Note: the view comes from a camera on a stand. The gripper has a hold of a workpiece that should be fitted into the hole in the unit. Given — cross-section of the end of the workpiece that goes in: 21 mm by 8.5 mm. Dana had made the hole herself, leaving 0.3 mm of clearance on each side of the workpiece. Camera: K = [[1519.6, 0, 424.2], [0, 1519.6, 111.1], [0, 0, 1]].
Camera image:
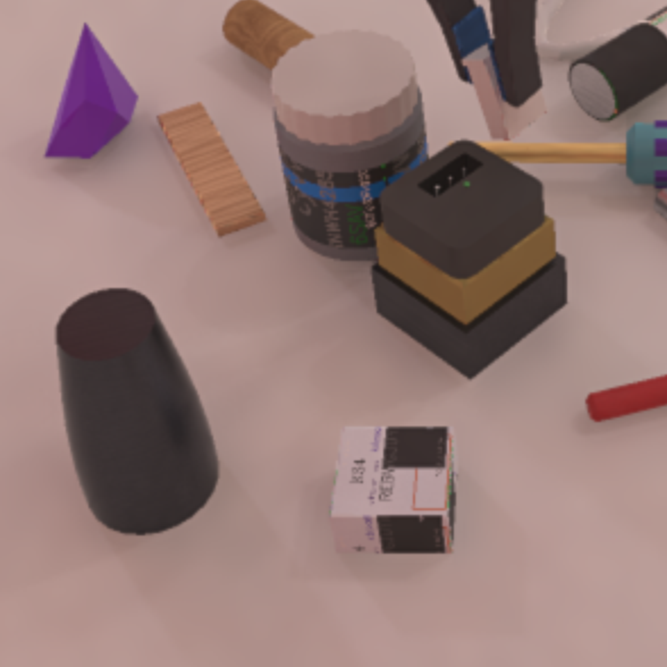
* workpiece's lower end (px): (519, 125)
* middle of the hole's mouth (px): (450, 174)
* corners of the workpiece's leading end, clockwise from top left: (490, 139), (529, 110), (548, 110), (510, 140)
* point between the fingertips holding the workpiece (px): (500, 82)
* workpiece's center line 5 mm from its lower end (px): (515, 111)
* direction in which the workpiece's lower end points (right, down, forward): [0.31, 0.89, 0.34]
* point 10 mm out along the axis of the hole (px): (448, 150)
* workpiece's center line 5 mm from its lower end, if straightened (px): (519, 113)
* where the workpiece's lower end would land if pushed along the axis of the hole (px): (520, 133)
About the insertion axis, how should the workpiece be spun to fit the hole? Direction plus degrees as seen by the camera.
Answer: CW 8.2°
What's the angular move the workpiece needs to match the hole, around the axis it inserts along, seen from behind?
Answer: 8.2 degrees clockwise
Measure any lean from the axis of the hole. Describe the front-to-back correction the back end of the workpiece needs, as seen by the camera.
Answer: Leaning toward the camera
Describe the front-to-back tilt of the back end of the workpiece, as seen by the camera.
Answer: Leaning away from the camera
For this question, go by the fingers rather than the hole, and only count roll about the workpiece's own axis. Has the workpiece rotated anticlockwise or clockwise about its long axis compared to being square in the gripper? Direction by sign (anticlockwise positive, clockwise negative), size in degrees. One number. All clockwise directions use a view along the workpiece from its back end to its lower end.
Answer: +8.3
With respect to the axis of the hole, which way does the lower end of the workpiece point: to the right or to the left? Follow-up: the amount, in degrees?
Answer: right, 13.2 degrees
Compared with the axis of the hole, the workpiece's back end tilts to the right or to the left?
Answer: left
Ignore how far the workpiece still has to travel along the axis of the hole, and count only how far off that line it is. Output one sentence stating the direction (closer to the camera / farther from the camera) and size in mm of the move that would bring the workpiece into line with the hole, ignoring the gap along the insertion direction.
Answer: Move it 18.3 mm closer to the camera.
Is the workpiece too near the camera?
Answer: No
